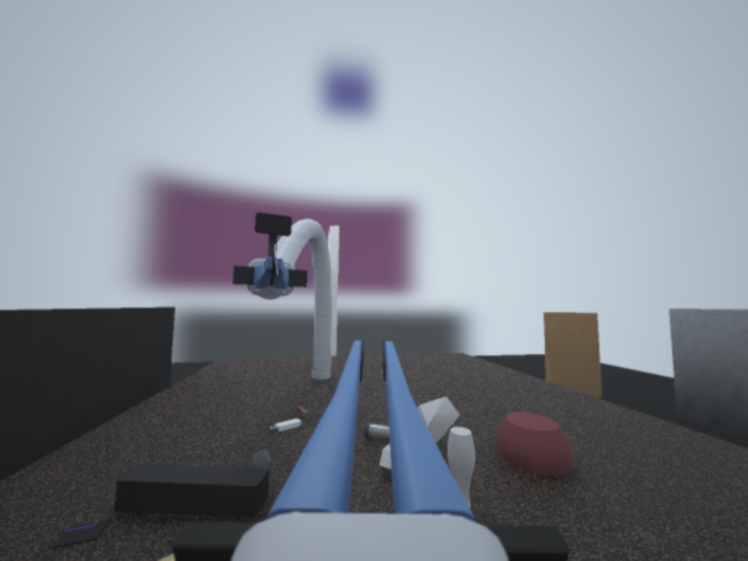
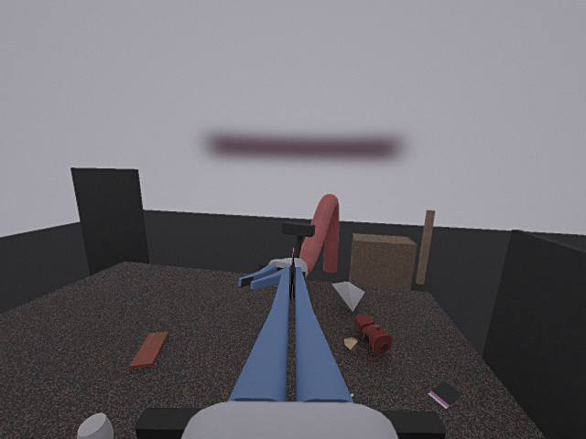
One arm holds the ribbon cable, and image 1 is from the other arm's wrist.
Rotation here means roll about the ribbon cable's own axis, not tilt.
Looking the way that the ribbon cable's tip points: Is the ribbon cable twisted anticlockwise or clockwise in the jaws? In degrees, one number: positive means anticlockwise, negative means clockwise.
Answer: -7
